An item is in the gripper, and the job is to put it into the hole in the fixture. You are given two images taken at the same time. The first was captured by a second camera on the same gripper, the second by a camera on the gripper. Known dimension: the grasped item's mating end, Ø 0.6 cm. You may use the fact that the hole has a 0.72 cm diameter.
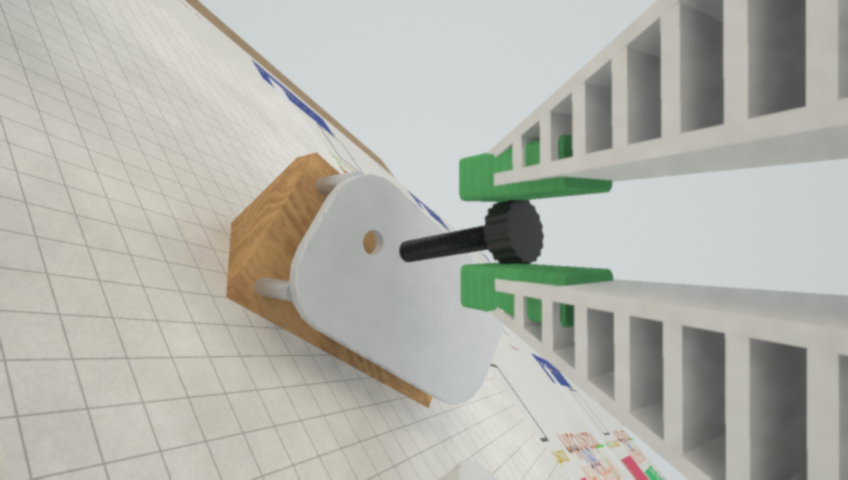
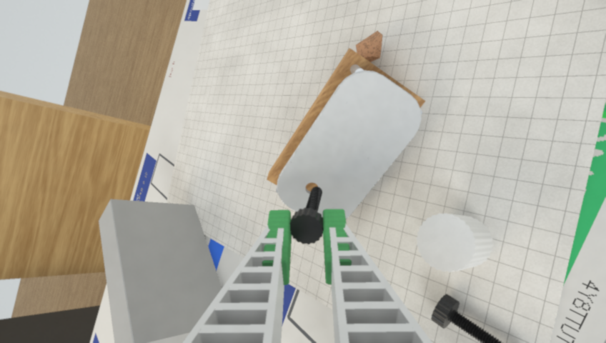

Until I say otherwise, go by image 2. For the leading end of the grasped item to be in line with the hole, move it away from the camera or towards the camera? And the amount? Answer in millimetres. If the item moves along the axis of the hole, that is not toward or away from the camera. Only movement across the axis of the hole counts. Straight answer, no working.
Away, 3.3 mm
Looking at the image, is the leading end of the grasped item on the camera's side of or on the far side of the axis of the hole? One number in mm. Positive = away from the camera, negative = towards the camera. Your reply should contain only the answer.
-3.3
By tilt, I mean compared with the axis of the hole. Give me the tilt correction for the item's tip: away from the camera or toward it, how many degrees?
Toward the camera, 2°
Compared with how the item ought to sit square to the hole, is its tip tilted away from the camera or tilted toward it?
Away from the camera
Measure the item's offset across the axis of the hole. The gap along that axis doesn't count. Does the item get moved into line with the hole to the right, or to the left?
left
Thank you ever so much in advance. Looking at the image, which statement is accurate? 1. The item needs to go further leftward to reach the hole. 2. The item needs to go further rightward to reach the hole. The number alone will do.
1
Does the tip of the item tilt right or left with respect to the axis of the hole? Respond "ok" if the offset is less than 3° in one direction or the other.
Right
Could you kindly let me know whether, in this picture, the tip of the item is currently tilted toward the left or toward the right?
The tip is tilted toward the right.
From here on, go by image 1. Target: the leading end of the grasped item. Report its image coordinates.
(406, 251)
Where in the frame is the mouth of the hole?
(373, 242)
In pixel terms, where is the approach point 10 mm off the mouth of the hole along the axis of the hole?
(396, 242)
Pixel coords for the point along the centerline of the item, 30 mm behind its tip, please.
(497, 235)
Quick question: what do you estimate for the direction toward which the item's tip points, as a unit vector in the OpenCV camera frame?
[-0.71, 0.14, 0.69]
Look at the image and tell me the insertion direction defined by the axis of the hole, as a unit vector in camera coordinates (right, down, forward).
[-0.69, 0.00, 0.72]
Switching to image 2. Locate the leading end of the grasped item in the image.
(316, 191)
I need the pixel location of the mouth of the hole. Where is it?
(311, 188)
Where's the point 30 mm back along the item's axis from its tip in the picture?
(308, 220)
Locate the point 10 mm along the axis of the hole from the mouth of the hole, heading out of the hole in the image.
(312, 197)
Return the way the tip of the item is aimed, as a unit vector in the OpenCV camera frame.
[0.16, -0.37, 0.92]
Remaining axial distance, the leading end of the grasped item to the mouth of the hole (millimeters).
10.1 mm
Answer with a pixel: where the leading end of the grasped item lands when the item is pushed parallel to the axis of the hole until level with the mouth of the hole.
(316, 182)
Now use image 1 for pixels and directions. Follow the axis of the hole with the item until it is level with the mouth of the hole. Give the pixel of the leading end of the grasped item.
(382, 251)
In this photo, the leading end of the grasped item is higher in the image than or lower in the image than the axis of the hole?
Lower
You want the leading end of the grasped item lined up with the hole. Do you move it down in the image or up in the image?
Up
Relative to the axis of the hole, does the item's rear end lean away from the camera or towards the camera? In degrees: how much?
Away, 2°
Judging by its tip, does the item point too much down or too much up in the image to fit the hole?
down
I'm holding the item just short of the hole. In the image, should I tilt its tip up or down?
Up
